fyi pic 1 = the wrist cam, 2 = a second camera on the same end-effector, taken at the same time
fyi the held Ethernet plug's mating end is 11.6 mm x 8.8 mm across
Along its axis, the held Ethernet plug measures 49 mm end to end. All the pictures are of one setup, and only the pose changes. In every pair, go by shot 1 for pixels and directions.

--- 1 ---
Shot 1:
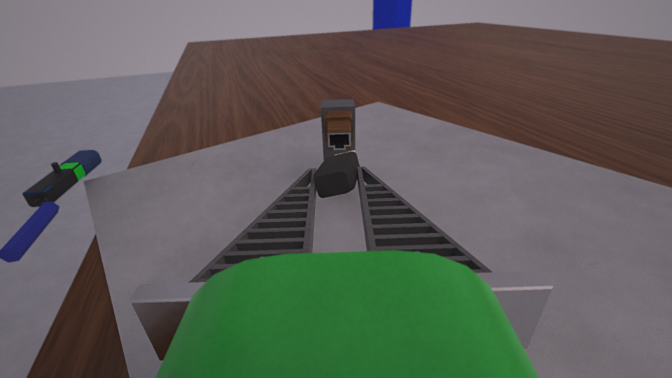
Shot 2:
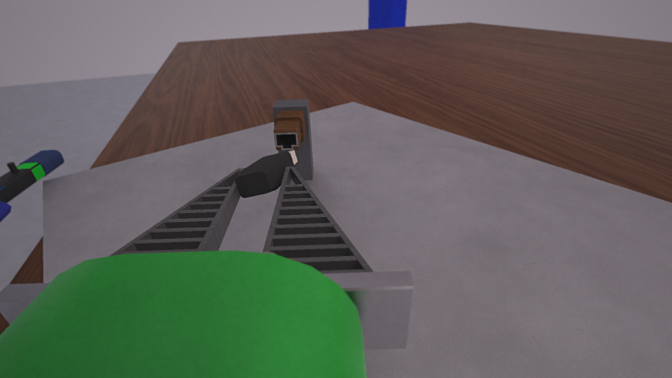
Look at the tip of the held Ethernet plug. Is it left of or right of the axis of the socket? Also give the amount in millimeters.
Right, 3 mm
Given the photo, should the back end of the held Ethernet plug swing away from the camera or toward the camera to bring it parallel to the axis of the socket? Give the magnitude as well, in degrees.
Away, 12°
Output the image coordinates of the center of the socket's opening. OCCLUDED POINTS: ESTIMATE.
(339, 139)
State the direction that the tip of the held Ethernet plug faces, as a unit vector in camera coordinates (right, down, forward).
[0.15, -0.32, 0.94]

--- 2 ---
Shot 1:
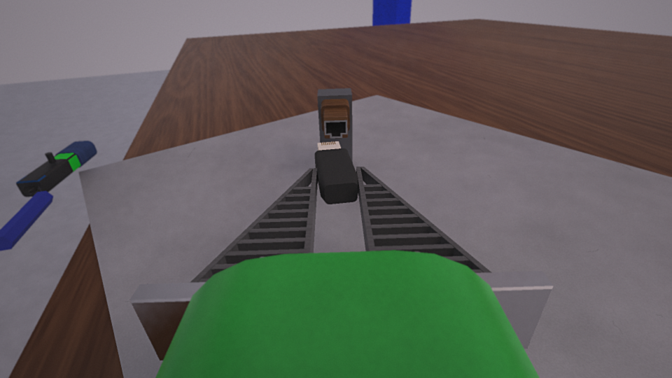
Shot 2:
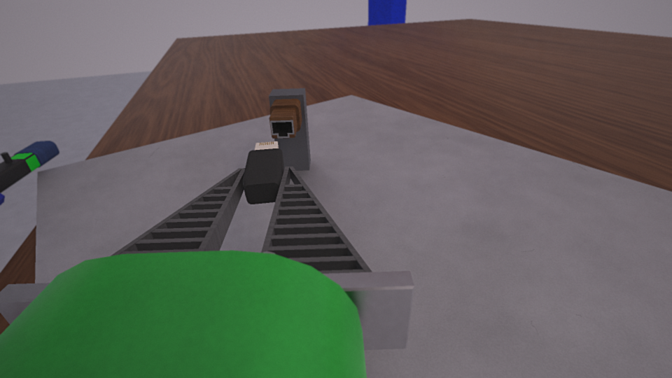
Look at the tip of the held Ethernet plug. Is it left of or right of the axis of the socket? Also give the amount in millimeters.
Left, 5 mm
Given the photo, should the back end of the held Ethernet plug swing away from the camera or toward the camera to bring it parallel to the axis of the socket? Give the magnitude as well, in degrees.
0°
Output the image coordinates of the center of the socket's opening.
(335, 127)
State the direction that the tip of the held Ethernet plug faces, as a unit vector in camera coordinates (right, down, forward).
[-0.13, -0.50, 0.85]

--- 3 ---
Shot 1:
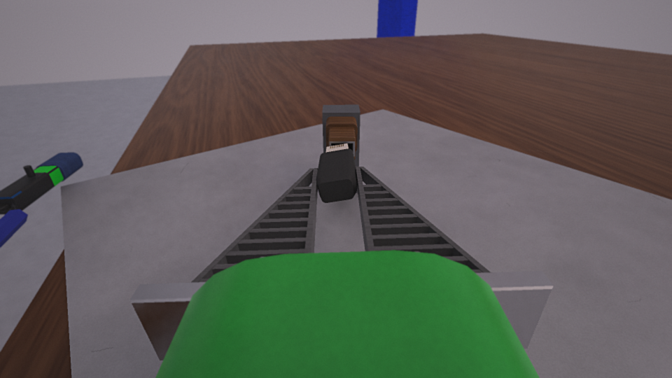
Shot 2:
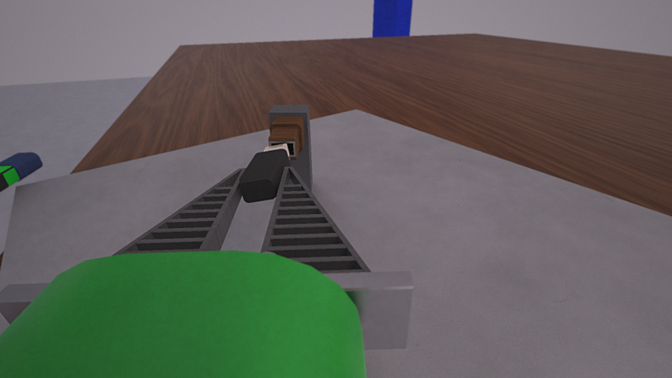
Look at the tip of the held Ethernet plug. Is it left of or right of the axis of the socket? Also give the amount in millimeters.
Left, 2 mm
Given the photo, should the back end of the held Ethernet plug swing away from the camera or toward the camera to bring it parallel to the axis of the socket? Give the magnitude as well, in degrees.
Away, 2°
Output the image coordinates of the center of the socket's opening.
(342, 149)
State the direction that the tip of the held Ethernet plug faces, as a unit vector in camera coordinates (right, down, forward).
[0.02, -0.45, 0.89]

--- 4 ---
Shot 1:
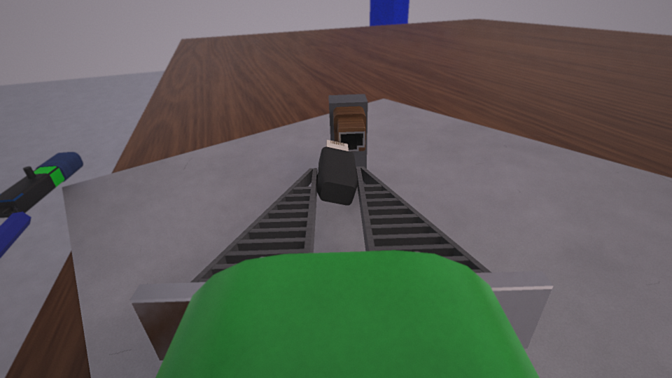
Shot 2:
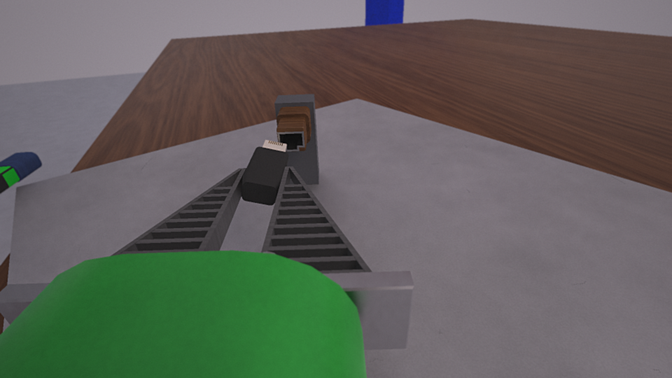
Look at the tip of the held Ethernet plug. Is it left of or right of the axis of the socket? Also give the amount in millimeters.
Left, 9 mm
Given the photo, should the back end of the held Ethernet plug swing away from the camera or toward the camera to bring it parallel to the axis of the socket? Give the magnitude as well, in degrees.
0°
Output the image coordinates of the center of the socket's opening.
(351, 139)
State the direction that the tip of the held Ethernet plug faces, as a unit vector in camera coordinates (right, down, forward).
[-0.01, -0.51, 0.86]
